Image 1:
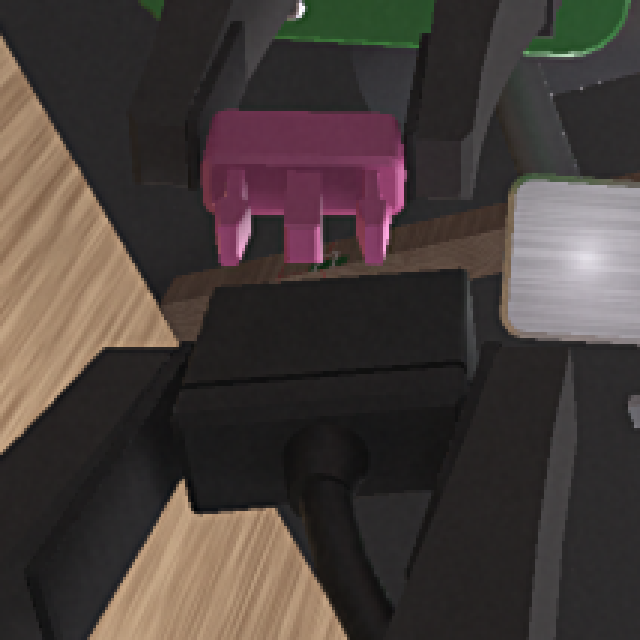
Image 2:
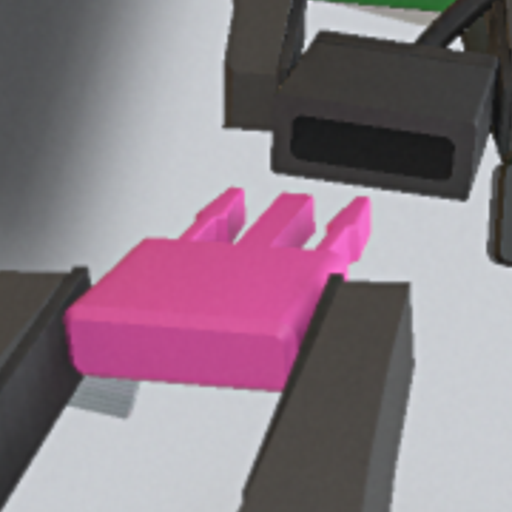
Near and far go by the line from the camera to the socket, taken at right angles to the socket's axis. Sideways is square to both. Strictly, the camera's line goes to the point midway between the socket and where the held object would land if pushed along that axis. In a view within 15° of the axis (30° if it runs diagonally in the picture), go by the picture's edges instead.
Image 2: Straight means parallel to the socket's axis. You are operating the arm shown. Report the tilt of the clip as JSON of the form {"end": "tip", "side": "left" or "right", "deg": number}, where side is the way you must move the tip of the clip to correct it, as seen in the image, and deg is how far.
{"end": "tip", "side": "left", "deg": 5.7}

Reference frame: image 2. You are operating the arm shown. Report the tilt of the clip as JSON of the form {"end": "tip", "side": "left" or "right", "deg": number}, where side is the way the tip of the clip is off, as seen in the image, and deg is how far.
{"end": "tip", "side": "right", "deg": 5.7}

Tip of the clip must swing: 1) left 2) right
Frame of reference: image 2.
1

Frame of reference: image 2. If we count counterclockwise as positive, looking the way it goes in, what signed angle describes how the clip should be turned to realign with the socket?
-6.9°

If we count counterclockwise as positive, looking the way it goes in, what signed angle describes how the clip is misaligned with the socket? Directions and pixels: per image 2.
6.9°

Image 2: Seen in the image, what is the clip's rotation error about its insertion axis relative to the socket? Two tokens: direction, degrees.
anticlockwise 6.9

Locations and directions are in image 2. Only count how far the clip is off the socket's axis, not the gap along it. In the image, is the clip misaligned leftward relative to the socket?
Yes

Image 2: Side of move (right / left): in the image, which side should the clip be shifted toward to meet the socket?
Right

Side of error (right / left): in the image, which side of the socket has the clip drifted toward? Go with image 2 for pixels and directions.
Left

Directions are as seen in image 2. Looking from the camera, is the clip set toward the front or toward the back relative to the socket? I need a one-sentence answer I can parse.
It is set toward the back.

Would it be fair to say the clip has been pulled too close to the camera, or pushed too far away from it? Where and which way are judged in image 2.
pushed
